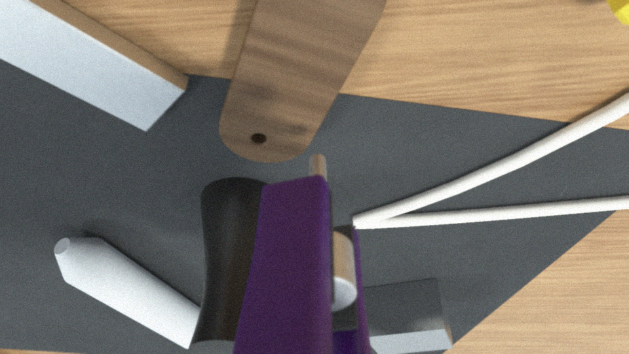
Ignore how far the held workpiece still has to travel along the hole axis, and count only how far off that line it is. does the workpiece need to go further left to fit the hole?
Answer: yes
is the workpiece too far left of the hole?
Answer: no
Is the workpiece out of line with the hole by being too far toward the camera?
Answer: Yes
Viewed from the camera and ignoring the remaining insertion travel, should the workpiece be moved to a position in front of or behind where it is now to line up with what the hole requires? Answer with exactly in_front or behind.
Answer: behind
